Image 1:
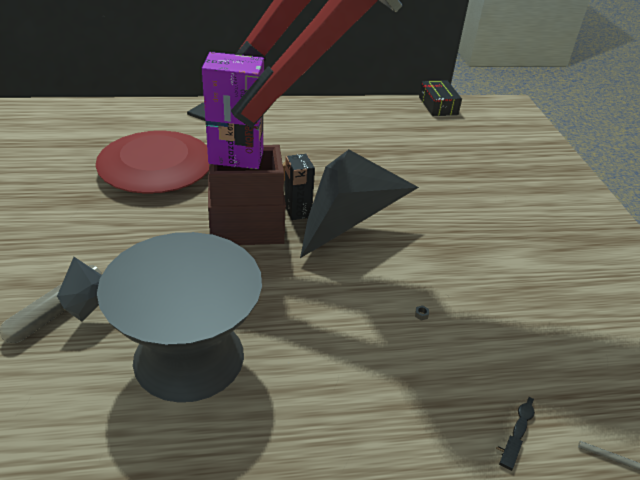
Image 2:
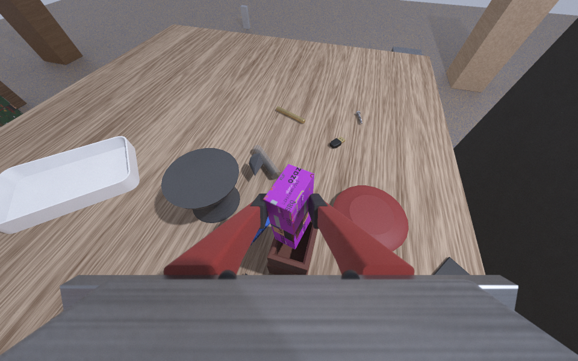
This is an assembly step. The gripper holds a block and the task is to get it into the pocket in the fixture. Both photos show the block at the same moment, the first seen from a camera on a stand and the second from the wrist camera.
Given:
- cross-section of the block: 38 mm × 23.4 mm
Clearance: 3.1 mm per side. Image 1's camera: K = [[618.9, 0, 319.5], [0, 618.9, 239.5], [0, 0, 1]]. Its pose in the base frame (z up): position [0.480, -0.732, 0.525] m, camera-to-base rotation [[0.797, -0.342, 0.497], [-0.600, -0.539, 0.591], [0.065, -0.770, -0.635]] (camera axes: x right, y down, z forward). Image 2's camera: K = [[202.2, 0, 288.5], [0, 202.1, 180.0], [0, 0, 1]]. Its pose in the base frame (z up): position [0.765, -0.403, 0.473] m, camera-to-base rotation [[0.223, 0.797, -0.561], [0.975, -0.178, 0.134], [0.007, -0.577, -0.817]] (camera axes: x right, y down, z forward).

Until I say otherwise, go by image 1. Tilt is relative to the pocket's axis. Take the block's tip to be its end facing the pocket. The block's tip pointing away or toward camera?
away

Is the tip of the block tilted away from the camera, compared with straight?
Yes

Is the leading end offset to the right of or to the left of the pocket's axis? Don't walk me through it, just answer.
Left

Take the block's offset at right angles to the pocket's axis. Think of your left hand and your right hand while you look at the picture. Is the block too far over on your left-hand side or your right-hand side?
It's too far over on the left-hand side.

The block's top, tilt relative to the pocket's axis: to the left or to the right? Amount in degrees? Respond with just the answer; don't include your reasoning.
0°

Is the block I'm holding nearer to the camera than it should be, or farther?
It's nearer than it should be.

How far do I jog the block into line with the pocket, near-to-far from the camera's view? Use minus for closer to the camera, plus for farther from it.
+3.1 mm

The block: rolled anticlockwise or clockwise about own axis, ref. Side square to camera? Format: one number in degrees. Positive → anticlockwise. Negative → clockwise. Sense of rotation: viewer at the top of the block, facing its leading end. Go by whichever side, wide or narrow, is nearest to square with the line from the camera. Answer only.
-12

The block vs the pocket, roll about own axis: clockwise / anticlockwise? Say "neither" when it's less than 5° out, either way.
Clockwise

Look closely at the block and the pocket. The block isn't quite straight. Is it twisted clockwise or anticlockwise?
clockwise

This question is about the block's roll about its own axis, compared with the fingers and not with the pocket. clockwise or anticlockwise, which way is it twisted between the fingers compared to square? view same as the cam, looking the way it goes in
clockwise
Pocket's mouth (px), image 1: (245, 158)
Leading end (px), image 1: (236, 157)
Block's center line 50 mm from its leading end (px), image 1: (234, 100)
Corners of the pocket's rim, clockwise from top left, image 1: (216, 149), (272, 148), (275, 168), (216, 169)
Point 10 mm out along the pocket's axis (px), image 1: (245, 147)
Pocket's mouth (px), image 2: (294, 236)
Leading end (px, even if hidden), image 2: (293, 228)
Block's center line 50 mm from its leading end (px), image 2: (291, 205)
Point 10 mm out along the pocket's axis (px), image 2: (294, 233)
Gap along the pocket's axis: 2.9 mm
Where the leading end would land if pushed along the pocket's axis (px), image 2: (293, 229)
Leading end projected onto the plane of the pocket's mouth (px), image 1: (236, 160)
